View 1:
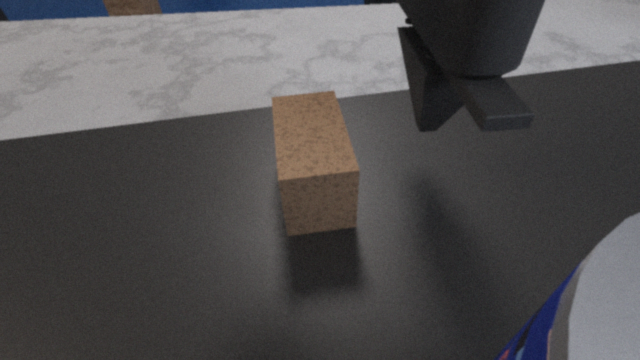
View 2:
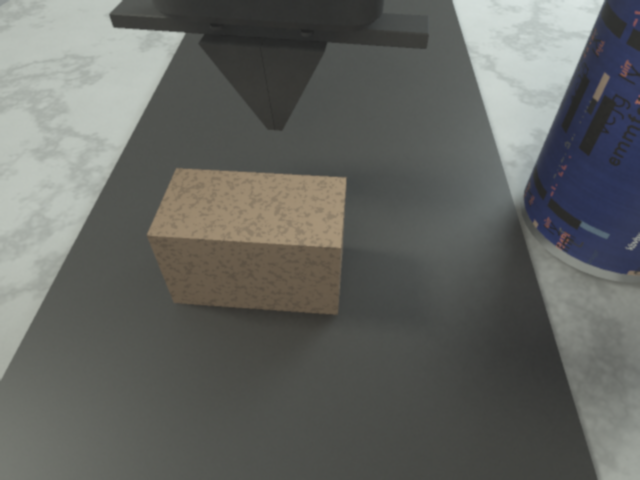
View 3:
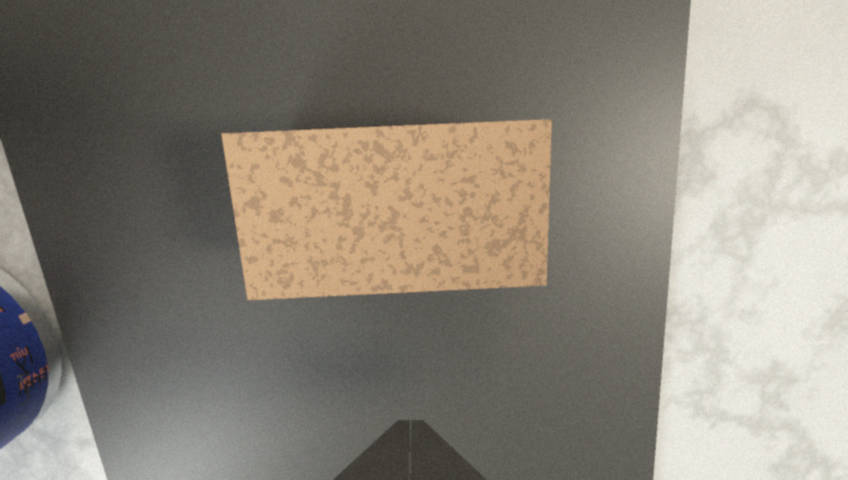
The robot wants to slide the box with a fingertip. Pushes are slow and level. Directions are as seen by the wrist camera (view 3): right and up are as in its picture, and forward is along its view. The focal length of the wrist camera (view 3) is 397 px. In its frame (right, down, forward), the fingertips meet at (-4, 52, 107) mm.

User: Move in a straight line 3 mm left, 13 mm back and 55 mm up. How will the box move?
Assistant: It slides along with almost no turn.

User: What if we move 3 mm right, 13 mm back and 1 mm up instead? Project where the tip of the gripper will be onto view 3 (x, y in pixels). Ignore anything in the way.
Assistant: (420, 454)

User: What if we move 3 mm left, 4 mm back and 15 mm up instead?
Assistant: (398, 382)

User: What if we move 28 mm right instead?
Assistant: (512, 432)

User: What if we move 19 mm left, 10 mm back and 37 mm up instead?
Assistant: (332, 302)
